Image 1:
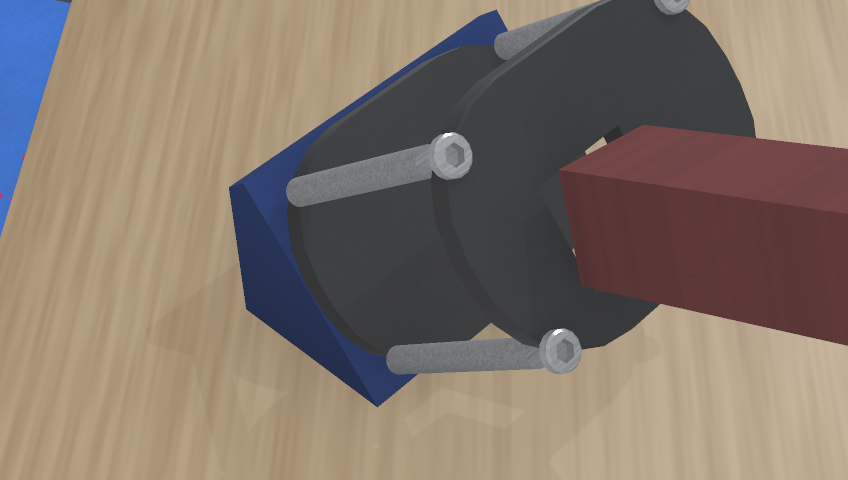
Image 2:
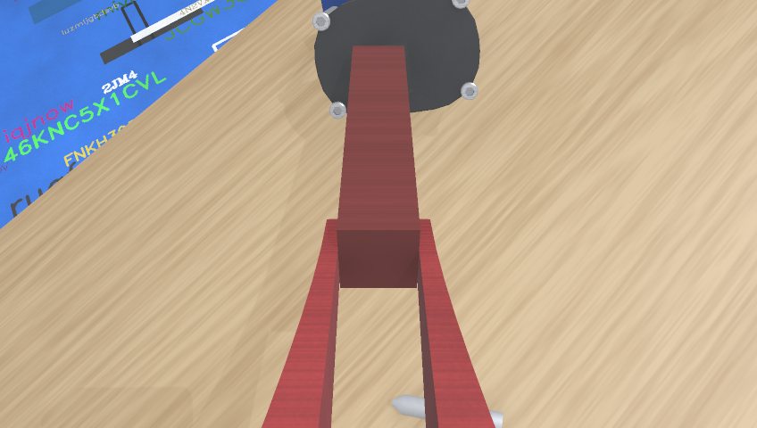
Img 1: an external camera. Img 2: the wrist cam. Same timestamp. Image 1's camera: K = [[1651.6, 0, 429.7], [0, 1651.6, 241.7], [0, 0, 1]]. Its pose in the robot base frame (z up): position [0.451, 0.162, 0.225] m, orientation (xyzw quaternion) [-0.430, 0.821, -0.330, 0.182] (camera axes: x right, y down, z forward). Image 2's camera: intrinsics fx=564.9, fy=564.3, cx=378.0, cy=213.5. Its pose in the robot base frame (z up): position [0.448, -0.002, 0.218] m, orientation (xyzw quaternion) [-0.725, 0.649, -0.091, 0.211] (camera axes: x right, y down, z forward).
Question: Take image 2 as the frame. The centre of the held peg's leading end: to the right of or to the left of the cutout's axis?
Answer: left
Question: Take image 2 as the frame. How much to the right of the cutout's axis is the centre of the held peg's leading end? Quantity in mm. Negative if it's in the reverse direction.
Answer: -2.5
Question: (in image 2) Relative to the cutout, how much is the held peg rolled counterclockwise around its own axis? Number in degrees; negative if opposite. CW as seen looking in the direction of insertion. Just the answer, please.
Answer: -9.1
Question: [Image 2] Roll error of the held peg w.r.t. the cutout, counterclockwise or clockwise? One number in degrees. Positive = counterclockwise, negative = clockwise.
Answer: -9.1
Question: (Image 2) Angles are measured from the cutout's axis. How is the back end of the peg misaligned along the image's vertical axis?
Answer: Tilted down
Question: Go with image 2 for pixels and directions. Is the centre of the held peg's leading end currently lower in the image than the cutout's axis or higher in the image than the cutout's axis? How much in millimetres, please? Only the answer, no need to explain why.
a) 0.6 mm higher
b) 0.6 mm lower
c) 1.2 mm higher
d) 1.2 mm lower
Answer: c
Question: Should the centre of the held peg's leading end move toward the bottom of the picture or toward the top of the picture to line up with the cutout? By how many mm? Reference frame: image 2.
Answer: down, 1.2 mm
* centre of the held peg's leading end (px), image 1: (612, 204)
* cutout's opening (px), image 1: (607, 209)
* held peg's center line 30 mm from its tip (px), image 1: (773, 231)
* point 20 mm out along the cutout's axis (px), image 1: (695, 194)
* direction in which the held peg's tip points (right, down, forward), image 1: [-0.65, -0.14, 0.75]
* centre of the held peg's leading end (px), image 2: (378, 69)
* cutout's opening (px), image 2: (385, 70)
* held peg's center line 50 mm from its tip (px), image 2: (378, 139)
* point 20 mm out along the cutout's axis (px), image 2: (383, 80)
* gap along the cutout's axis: 4.7 mm
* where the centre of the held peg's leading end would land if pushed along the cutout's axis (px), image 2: (378, 67)
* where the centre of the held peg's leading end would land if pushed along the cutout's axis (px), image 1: (593, 208)
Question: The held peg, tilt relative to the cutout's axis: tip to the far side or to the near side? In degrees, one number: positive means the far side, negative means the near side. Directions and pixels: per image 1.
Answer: -6.2
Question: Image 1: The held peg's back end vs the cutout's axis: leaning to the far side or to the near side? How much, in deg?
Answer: far side, 6.2°
